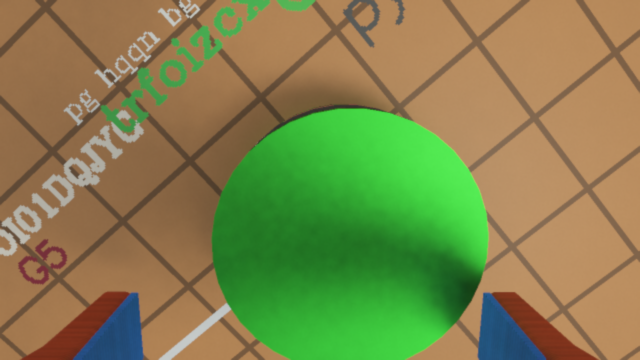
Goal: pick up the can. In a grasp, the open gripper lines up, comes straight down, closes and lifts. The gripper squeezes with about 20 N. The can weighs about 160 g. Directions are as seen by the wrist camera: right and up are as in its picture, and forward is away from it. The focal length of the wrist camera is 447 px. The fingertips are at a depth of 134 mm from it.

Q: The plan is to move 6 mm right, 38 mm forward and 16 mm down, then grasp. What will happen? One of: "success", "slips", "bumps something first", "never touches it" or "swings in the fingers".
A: slips

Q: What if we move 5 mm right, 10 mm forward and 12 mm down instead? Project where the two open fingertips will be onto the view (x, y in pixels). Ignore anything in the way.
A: [169, 353] and [483, 352]

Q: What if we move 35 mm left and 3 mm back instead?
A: [16, 329] and [365, 328]

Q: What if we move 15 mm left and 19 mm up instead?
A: [92, 262] and [431, 263]

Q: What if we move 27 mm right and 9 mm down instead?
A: [233, 356] and [570, 356]

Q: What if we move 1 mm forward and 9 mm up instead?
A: [142, 294] and [478, 295]
